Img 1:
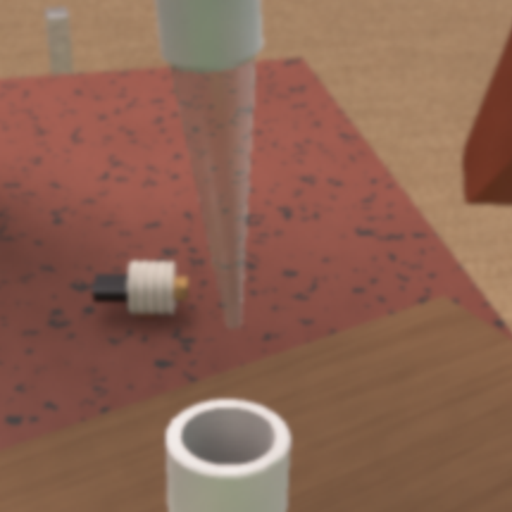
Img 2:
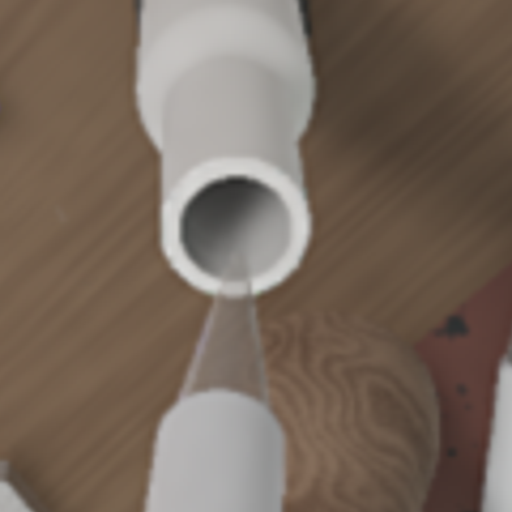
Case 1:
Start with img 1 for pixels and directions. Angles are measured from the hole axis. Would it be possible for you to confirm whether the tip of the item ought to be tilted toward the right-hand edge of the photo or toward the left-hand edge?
It ought to be tilted toward the left-hand edge.

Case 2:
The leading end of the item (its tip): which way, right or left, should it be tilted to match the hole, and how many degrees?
Left, 5°

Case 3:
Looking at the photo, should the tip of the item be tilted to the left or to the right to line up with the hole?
To the left.

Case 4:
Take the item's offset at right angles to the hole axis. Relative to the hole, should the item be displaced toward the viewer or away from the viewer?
Toward the viewer

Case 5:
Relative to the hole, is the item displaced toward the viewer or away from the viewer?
Away from the viewer

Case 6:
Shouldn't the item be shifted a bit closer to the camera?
Yes

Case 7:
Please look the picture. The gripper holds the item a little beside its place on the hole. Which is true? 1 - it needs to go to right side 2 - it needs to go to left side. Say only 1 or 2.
2

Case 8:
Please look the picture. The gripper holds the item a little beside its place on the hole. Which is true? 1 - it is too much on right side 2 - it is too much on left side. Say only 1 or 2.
1
